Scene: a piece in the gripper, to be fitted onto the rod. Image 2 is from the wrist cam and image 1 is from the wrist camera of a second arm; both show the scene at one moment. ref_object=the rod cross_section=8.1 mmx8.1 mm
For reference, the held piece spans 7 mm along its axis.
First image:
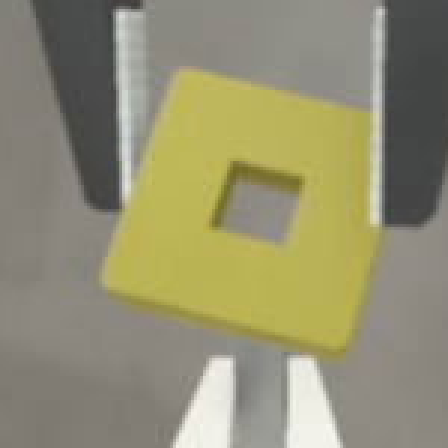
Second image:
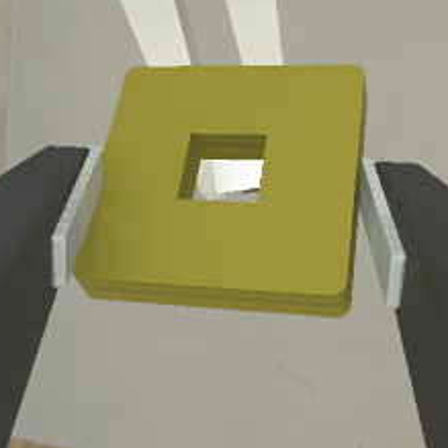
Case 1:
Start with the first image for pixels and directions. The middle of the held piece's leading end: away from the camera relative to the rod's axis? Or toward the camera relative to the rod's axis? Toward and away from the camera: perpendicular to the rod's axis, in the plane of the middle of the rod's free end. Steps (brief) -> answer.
Leading end at (260, 221), rod at (259, 312)
Gap along the axis ≈ 14.1 mm
Pushed straight on, it lands at (263, 297)
Its miss has a component of 15.4 px away from the camera
Scale that way ≈ 3.73 px/mm
Offset = 15.4 / 3.73 = 4.1 mm
=> Away

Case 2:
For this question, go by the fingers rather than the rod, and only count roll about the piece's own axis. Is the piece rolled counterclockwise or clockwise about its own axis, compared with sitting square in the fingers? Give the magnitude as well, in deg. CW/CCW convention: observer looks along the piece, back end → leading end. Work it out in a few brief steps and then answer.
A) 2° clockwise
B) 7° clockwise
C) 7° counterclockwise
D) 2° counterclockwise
Across its leading end, its midline runs from (145, 191) to (378, 252)
Square in the fingers, that would run from (142, 204) to (381, 239)
So it's rolled about 7° clockwise
=> B

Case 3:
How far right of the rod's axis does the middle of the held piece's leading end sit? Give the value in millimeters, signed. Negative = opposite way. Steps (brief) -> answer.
Leading end at (260, 221), rod at (259, 312)
Gap along the axis ≈ 14.1 mm
Pushed straight on, it lands at (263, 297)
Its miss has a component of 5.2 px right
Scale that way ≈ 6.3 px/mm
Offset = 5.2 / 6.3 = 0.8 mm
=> 0.8

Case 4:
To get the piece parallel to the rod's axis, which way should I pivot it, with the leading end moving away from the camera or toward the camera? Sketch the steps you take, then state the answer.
If it were straight, the piece would be seen about 58° from end-on
It's seen about 25° from end-on
Its back end leans 58 - 25 = 33° toward the camera, so its leading end points away from the camera
=> Toward

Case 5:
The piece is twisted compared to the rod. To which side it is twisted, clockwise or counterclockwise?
Clockwise

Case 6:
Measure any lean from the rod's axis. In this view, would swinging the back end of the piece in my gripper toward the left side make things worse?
Yes

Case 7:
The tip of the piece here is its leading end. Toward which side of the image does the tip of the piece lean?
Right

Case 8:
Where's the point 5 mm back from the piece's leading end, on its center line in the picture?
(258, 207)

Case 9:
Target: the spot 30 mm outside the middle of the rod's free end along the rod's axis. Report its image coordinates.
(251, 139)

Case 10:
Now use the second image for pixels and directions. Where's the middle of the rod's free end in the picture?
(237, 165)

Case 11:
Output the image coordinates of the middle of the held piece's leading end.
(231, 192)

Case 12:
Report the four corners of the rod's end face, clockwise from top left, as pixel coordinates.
(209, 143), (258, 136), (266, 186), (216, 193)

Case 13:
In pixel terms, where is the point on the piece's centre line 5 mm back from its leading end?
(224, 173)

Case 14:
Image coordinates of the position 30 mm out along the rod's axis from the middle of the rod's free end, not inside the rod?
(215, 161)

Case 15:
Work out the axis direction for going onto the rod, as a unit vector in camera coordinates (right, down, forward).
[0.16, 0.08, 0.98]

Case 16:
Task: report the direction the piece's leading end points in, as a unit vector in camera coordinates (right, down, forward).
[0.24, 0.61, 0.76]

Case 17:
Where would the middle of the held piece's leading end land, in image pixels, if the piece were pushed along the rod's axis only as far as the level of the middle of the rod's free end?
(240, 190)
